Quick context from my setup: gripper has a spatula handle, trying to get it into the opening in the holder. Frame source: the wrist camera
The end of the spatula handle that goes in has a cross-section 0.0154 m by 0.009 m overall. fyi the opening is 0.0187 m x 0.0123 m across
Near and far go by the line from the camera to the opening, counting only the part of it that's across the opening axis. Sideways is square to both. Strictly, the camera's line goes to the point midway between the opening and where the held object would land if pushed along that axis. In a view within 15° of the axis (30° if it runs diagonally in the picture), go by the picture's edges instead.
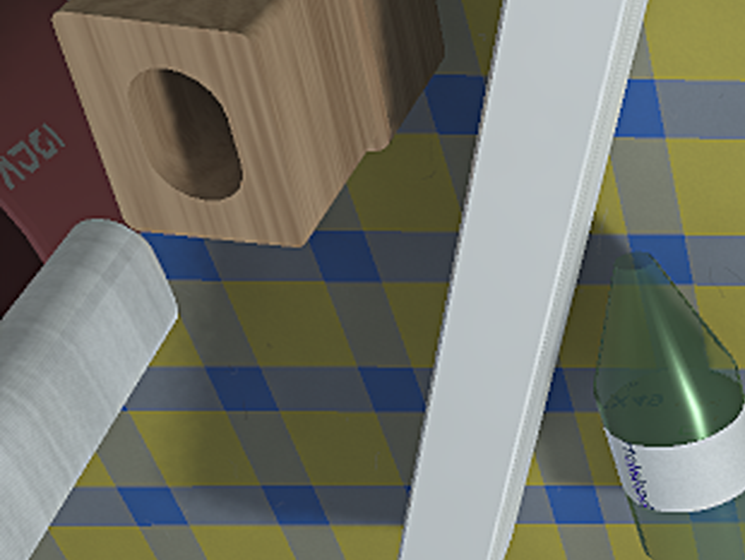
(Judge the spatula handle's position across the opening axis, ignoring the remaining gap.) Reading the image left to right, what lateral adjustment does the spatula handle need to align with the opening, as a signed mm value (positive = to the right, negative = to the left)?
-4.4 mm

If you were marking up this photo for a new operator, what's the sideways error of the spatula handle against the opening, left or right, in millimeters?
Right, 4.4 mm

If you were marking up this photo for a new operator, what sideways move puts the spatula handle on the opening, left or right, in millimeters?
Left, 4.4 mm

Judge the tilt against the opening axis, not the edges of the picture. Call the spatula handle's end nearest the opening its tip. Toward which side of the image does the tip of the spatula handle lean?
Left

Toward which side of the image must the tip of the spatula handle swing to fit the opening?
Right

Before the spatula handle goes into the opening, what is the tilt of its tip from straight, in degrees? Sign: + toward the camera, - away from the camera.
-5°

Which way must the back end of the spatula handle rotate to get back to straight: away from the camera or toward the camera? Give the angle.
Away from the camera, 5°

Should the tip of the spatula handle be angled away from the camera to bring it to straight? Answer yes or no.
no

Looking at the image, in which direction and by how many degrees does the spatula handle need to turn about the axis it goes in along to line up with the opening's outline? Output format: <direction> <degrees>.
clockwise 8
